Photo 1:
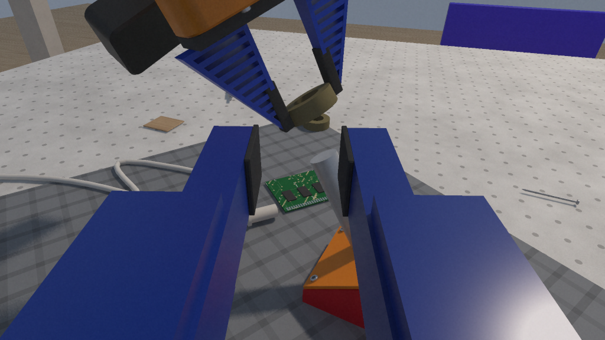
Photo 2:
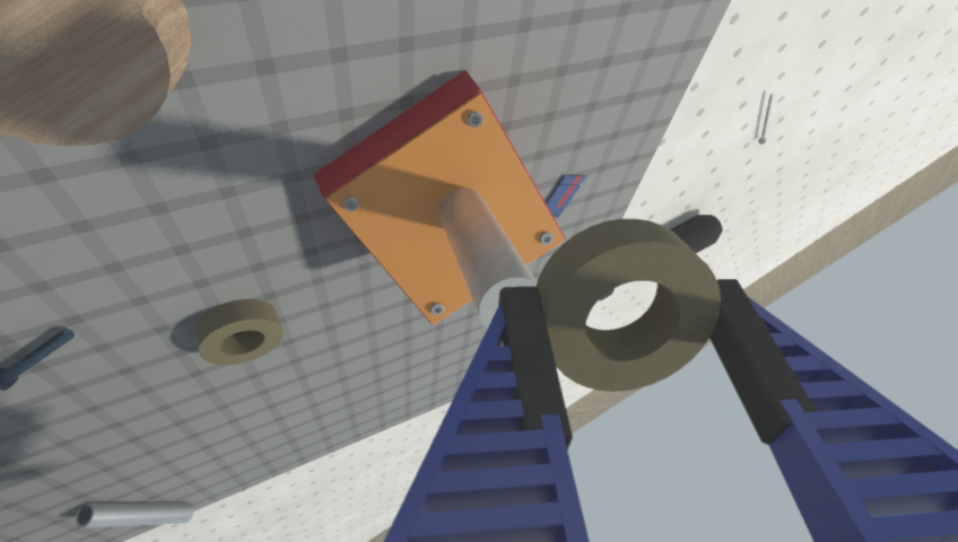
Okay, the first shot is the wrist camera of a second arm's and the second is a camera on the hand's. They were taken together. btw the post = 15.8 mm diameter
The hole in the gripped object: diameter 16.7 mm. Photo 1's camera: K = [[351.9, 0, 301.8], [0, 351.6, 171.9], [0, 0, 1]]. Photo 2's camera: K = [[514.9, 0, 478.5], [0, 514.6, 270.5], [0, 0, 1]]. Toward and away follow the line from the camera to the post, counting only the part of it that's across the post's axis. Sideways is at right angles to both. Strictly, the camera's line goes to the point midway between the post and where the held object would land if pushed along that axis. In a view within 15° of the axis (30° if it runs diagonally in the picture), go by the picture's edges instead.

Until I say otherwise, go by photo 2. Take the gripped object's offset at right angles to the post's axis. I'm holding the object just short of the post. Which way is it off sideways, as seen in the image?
Right.

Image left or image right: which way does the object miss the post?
Image right

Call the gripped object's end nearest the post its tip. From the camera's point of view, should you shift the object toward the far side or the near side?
The far side

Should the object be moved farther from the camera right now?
Yes

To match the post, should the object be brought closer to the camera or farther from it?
Farther

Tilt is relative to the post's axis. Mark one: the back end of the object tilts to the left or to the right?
left
